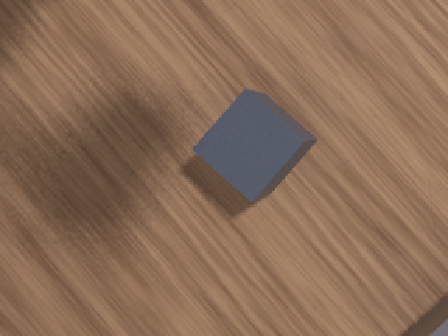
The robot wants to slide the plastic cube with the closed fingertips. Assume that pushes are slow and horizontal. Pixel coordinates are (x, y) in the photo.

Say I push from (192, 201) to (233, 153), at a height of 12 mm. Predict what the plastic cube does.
It slides, and turns clockwise by about 15° (seen from above).
